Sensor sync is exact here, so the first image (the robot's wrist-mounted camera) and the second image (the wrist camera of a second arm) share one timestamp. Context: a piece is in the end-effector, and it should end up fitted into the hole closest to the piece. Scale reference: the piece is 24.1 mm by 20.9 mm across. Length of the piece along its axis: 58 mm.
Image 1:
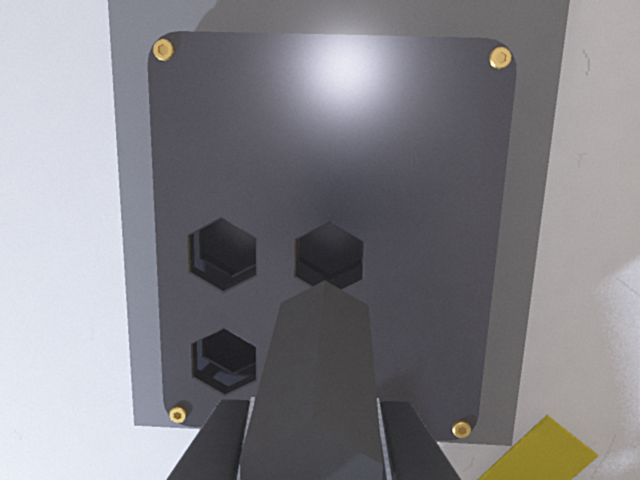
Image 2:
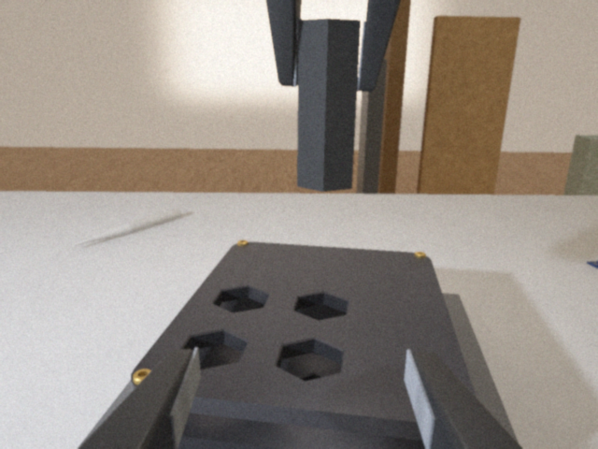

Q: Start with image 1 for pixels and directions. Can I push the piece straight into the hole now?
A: Yes. It's lined up and straight, so guide it straight in.
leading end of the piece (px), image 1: [324, 327]
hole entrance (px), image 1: [329, 260]
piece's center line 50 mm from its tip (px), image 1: [313, 460]
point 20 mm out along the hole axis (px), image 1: [328, 281]
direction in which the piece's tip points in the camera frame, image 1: [0.06, -0.28, 0.96]
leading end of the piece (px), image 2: [325, 183]
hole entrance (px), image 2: [321, 304]
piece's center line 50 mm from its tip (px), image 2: [329, 47]
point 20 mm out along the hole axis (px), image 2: [322, 261]
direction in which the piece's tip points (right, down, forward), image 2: [-0.01, 0.94, 0.33]
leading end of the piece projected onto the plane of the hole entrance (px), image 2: [321, 304]
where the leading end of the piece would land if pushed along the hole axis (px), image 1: [329, 259]
